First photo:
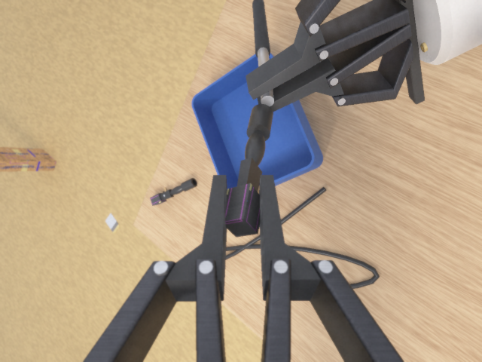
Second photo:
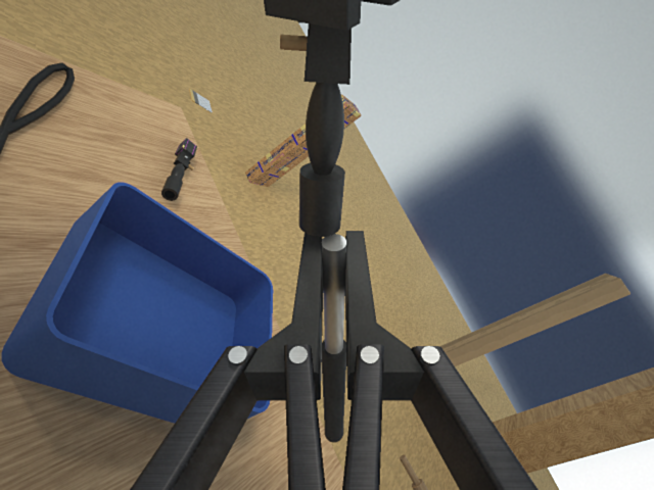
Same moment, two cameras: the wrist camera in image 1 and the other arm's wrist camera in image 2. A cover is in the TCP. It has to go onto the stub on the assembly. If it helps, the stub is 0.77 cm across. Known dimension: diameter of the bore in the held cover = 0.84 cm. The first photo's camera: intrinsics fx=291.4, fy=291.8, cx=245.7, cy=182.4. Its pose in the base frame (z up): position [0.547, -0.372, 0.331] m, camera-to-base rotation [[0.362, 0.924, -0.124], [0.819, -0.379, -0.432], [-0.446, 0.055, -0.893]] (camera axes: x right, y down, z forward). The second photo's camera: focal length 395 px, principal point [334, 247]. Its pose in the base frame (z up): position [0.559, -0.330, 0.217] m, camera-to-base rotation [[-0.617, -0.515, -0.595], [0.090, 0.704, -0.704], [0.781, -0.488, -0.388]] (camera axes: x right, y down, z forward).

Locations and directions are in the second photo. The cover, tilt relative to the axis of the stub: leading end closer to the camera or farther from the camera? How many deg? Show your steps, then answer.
If it were straight, the cover would be seen about 48° from end-on
It's seen about 57° from end-on
Its tail end leans 57 - 48 = 9° farther from the camera, so its leading end points closer to the camera
Answer: closer, 9 deg

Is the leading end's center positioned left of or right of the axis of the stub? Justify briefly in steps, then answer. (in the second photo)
Leading end at [319, 225], stub at [334, 242]
Gap along the axis ≈ 1.6 mm
Pushed straight on, it lands at [319, 229]
Its miss has a component of 13.9 px left
Scale that way ≈ 3.17 px/mm
Offset = 13.9 / 3.17 = 4.4 mm
Answer: left

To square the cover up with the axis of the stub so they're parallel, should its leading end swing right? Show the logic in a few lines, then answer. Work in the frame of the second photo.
Leading end at [319, 225]
50 mm back along its center line: [328, 53]
If it were straight, that would be at [314, 62]
The difference has a component of 14.4 px right
At about 4.24 px/mm, that's 14.4 / 4.24 = 3.4 mm
Its tail end leans asin(3.4 / 50) = 4° that way, so its leading end points left
Answer: yes

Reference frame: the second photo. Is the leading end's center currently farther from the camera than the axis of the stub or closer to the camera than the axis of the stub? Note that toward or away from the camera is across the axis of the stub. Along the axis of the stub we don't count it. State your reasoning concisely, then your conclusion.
The second photo: leading end at [319, 225], stub at [334, 242]
The first photo: leading end at [262, 113], stub at [267, 101]
Let g be the gap along the axis, d the offset away from the second photo's camera, and s the offset to the right in the second photo
s ≈ -4.4 mm
In the second photo it looks 5.3 mm out along the axis: 0.72 g + 0.7 d + 0.02 s = 5.3
In the first photo it looks -3.8 mm across the axis (right is positive): -0.92 d - 0.4 s = -3.8
Solving: g = 1.6 mm, d = 6.0 mm
Answer: farther

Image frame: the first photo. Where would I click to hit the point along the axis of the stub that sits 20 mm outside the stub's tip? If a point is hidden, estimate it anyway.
[269, 122]

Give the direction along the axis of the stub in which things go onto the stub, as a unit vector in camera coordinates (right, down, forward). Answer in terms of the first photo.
[-0.01, -0.76, 0.65]

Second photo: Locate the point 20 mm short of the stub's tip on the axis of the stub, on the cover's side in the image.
[334, 190]

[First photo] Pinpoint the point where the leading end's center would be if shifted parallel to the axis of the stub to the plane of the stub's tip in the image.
[262, 111]
